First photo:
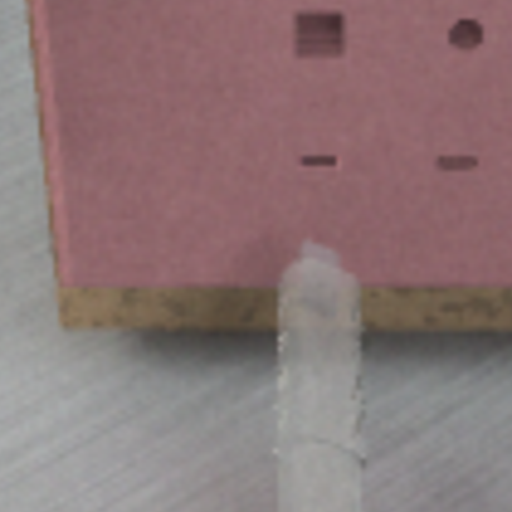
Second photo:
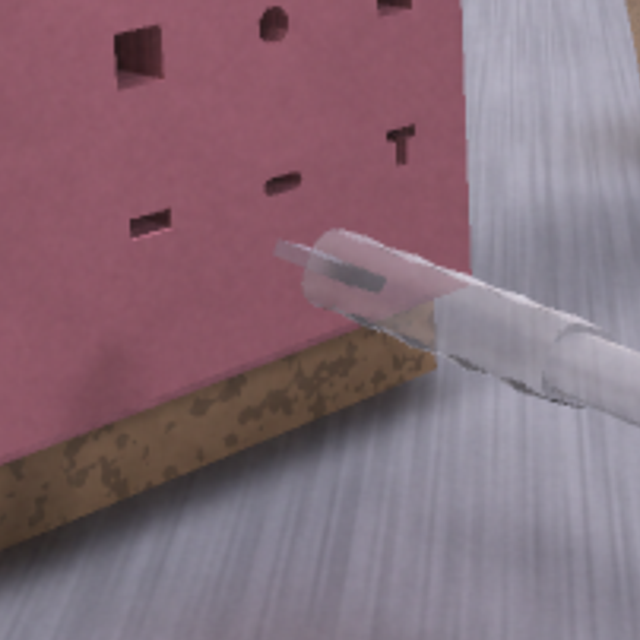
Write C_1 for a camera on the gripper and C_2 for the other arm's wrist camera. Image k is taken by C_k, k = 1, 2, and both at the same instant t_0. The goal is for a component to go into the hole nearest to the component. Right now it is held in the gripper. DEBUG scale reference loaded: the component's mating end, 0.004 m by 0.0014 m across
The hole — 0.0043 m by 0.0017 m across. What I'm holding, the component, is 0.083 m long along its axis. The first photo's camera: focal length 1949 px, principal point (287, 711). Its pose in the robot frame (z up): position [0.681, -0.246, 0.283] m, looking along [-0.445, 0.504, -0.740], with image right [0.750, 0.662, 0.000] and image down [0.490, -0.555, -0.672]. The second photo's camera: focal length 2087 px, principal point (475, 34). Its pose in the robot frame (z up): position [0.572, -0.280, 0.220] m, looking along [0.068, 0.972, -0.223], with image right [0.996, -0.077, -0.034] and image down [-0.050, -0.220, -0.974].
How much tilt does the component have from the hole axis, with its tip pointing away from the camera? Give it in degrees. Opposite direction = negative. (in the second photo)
-1
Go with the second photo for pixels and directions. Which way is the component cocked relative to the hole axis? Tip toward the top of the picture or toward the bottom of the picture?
Up
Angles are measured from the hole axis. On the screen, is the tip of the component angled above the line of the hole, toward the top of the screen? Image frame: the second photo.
Yes
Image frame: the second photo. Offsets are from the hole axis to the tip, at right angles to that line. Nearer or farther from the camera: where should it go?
farther
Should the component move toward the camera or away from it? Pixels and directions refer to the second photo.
away
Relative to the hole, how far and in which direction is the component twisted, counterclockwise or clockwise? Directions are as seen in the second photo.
It's twisted 26° clockwise.
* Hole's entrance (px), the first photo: (318, 162)
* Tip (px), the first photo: (318, 250)
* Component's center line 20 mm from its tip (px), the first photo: (320, 378)
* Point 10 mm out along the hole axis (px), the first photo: (319, 213)
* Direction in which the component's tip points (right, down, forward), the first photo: [0.00, -0.78, 0.62]
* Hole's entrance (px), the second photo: (151, 224)
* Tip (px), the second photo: (291, 251)
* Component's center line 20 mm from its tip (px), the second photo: (461, 319)
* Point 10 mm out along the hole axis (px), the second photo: (221, 246)
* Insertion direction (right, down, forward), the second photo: [-0.72, -0.13, 0.68]
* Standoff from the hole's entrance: 20 mm
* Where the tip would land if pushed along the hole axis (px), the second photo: (148, 207)
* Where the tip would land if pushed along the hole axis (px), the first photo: (317, 149)
